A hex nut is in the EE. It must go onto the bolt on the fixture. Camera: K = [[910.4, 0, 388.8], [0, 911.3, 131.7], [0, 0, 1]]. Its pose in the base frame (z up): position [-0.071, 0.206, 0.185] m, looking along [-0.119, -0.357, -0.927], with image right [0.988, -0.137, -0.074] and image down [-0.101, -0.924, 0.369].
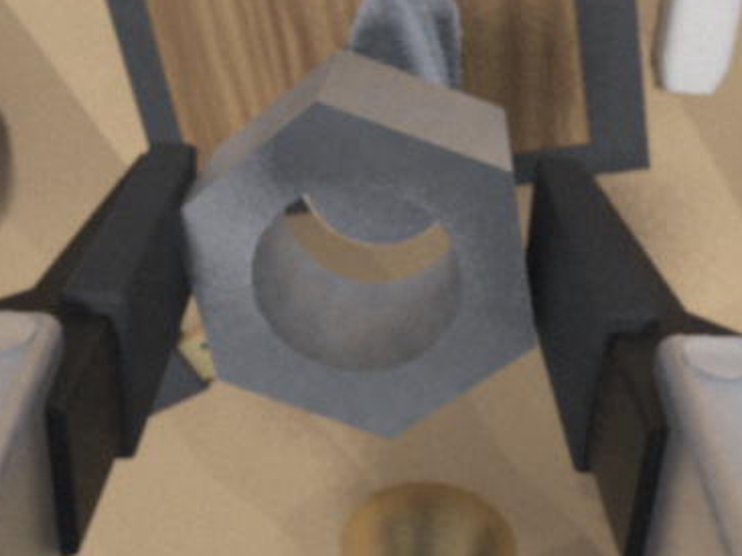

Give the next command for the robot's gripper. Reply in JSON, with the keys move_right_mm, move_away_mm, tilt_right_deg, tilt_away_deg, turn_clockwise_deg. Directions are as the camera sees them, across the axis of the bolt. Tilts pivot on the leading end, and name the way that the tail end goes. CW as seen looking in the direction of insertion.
{"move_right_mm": 0.0, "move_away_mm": 0.1, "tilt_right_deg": 0, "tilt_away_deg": 0, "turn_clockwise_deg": 0}
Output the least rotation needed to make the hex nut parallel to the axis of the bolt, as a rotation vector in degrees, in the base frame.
[0, 0, 0]
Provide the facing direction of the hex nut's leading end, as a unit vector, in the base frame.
[0.00, -0.01, -1.00]
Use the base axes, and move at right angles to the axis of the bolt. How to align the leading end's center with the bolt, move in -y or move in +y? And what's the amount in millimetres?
0.1 mm -y
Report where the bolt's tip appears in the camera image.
[377, 177]
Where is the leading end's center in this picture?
[372, 204]
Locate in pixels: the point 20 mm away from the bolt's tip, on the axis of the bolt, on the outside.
[360, 261]
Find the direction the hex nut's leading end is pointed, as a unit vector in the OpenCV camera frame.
[0.07, -0.36, 0.93]
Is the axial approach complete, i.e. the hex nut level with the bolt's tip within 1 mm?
no
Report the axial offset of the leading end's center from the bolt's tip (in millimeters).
7.3
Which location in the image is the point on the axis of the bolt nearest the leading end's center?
[372, 205]
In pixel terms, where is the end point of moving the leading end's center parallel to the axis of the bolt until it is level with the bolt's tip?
[377, 177]
